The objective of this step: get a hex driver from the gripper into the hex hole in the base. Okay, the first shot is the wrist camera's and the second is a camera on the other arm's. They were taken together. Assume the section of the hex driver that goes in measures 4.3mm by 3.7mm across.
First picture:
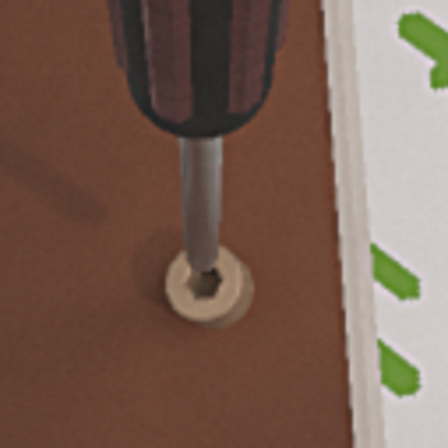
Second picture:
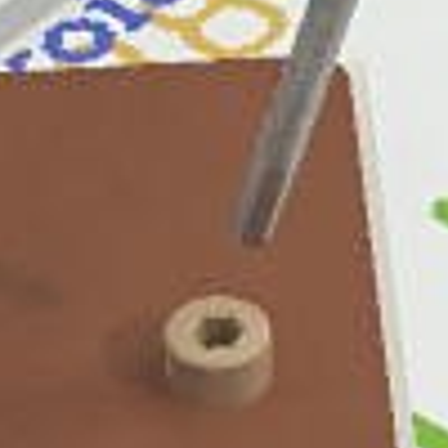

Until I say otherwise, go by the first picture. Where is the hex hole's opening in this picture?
(202, 281)
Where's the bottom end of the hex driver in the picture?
(201, 258)
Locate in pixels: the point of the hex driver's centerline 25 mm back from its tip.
(201, 213)
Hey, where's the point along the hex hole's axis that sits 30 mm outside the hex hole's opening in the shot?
(128, 230)
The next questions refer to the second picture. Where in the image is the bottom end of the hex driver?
(248, 235)
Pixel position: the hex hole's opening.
(216, 329)
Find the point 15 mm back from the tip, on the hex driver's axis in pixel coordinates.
(291, 116)
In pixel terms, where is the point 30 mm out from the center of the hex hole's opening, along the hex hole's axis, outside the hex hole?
(204, 85)
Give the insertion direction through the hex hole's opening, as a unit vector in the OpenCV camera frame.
[0.03, 0.62, 0.78]
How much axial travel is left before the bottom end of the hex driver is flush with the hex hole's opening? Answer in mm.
12 mm
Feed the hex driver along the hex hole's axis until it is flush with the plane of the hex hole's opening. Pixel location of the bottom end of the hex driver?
(252, 326)
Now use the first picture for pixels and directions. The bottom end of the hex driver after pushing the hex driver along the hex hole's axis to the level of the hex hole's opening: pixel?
(227, 277)
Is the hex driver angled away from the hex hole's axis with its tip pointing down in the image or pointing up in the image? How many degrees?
1.0° up
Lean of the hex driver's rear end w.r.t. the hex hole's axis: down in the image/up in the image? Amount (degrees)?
1.0° down
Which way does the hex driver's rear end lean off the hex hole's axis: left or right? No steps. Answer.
right
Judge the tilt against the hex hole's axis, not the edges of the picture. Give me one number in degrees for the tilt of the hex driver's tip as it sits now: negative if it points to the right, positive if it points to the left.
+17.1°
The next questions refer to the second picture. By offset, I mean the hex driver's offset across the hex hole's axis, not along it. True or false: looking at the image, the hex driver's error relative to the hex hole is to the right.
True
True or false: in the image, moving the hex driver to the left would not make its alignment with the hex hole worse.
True
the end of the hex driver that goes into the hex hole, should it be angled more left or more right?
right
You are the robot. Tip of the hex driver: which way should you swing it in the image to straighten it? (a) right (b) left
a
